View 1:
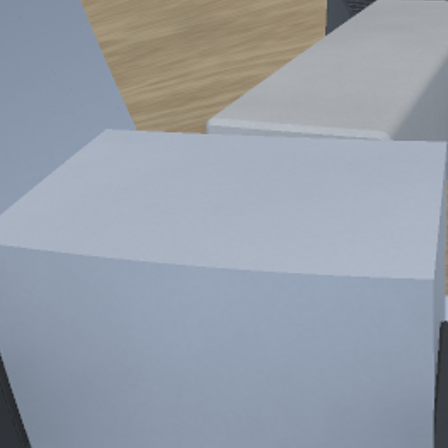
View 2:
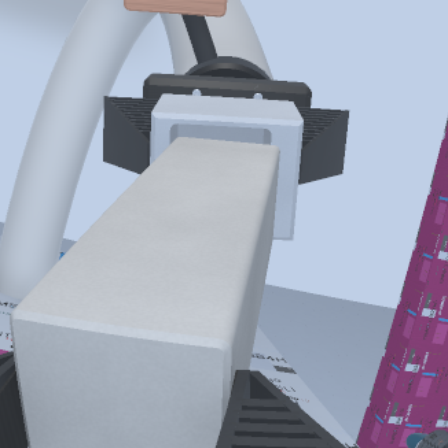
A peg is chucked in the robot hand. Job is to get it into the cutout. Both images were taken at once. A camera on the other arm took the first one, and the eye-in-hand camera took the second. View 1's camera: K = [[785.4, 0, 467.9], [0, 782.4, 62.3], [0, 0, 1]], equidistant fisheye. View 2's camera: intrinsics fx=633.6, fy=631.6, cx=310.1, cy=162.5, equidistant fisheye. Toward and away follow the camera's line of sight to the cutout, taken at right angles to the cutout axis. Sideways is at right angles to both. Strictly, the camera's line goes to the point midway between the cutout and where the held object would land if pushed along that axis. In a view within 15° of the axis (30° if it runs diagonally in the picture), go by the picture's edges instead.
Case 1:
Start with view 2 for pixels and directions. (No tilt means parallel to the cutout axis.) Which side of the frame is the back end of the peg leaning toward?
Left
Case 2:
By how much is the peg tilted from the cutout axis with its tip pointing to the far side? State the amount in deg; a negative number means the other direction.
1
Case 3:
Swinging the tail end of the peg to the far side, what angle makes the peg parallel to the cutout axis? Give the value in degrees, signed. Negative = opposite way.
1
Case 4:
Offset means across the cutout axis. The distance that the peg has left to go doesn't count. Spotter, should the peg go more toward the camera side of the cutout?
Yes
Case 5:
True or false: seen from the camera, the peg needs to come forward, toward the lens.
True
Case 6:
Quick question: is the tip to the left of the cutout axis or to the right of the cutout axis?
Right
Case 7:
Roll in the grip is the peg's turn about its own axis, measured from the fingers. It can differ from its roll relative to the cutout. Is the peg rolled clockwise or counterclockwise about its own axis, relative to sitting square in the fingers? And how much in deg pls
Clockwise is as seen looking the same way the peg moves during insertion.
Clockwise, 4°
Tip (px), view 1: [298, 217]
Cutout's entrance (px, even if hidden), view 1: [291, 255]
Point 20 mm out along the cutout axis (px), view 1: [311, 210]
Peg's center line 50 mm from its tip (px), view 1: [361, 136]
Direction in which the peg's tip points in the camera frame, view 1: [-0.15, 0.25, -0.96]
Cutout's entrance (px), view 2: [218, 174]
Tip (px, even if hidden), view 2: [224, 190]
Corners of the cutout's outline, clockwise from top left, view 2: [170, 123], [272, 128], [265, 223], [167, 219]
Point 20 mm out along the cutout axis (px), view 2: [217, 189]
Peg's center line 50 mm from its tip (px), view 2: [202, 237]
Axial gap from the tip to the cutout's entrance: 18.4 mm
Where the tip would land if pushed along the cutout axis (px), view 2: [224, 177]
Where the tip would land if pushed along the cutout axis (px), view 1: [278, 258]
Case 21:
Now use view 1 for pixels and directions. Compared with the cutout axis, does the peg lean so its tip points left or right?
Left
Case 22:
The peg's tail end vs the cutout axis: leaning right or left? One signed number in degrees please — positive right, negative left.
7
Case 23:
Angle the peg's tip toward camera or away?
toward
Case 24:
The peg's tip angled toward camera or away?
away
